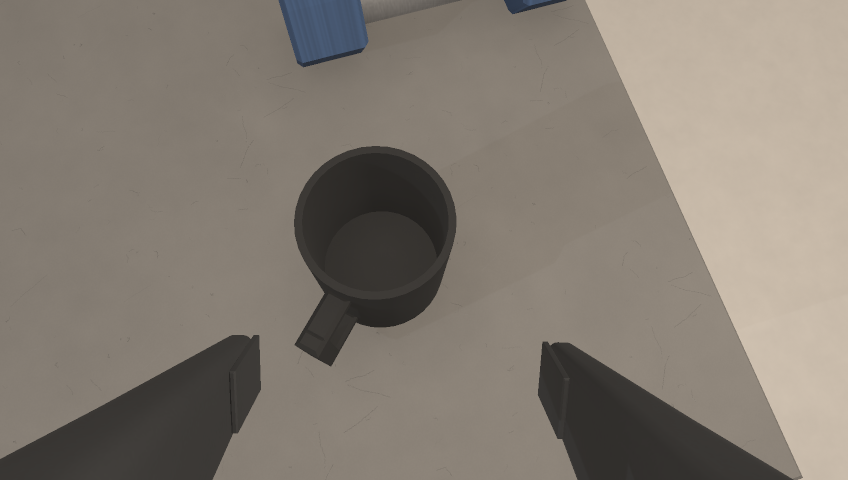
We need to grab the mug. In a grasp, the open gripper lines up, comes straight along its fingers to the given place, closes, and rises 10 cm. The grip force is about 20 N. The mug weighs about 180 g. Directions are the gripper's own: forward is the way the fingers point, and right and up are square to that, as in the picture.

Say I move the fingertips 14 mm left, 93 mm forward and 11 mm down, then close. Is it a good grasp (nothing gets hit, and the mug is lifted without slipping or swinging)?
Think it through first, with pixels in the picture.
Open fingertips: (282, 291) and (457, 296)
Their height above the table: 77 mm
Way in: clear.
The fingers overlap it by 7 mm from their tips.
They meet a corner or a slope.
That's too steep for friction to hold.
Answer: No.

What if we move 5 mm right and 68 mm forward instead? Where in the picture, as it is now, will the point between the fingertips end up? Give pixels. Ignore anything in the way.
(416, 288)

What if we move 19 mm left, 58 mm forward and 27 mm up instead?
(352, 223)

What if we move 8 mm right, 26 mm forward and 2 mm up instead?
(428, 324)

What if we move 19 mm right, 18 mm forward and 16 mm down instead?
(460, 389)
